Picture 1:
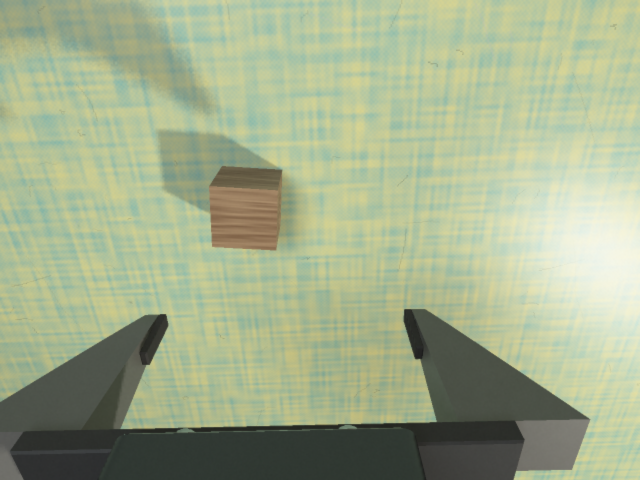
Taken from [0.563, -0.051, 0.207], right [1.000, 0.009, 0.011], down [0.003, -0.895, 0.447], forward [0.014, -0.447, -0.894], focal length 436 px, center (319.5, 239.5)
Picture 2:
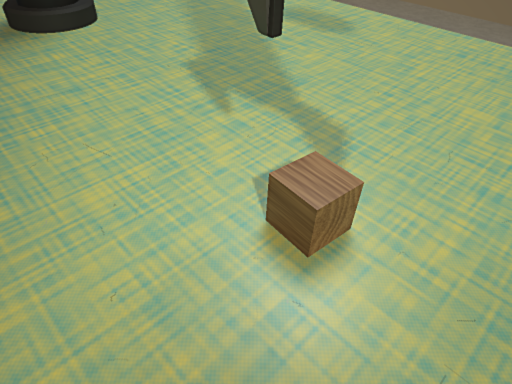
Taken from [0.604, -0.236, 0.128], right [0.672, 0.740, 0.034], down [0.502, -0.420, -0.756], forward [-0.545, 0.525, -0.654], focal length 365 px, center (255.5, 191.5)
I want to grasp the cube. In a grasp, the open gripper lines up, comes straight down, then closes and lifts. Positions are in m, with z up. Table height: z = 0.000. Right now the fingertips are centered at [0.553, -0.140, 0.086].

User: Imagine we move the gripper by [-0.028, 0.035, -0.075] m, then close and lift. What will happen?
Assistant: The fingers miss it, and close on air.
